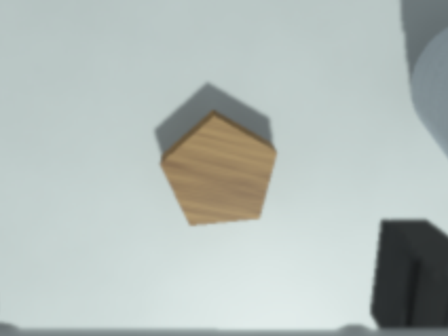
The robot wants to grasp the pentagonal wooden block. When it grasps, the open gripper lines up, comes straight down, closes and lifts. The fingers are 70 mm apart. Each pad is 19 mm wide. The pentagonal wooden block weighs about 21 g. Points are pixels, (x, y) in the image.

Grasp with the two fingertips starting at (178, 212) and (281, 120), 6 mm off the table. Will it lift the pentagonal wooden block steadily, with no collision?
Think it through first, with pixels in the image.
Way in: clear.
The fingers overlap it by 10 mm from their tips.
Width at the pads: 56 mm
Once gripped, the pads press on it head-on.
Weight: about 21 g
Center of mass: (219, 171), 2 mm horizontally from the middle of where it's gripped
The pads can hold that.
Answer: Yes.
